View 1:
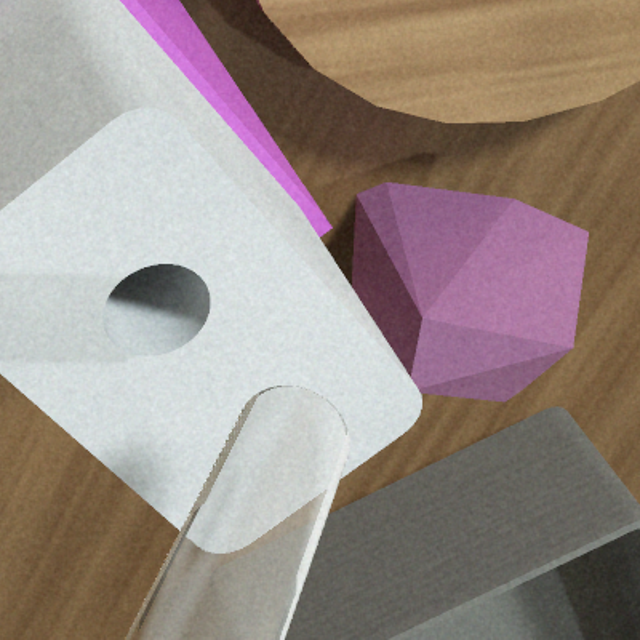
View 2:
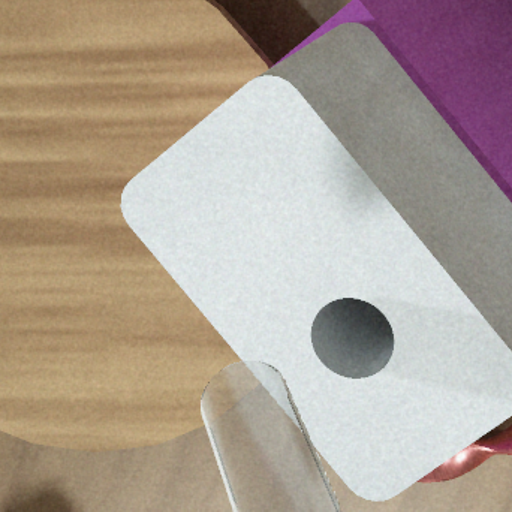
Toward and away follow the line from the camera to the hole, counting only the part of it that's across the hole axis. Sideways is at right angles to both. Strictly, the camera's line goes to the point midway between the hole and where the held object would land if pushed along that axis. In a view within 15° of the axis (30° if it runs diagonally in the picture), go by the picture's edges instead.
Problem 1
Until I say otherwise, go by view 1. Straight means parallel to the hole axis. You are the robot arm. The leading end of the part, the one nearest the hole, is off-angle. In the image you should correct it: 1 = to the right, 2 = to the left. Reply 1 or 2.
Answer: 2
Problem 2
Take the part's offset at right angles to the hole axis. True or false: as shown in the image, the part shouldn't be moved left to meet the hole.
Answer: False
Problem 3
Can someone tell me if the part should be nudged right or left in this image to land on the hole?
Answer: It should be nudged left.
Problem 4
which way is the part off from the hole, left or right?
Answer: right
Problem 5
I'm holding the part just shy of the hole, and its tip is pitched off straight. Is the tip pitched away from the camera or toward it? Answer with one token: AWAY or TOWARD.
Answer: AWAY
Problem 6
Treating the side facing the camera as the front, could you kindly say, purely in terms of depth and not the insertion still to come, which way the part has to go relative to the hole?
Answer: Toward the front
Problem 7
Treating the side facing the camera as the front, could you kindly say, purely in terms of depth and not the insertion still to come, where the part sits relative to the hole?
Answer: Behind it
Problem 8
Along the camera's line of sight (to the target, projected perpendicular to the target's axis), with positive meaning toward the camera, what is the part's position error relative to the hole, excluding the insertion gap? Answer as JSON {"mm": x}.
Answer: {"mm": -4.2}
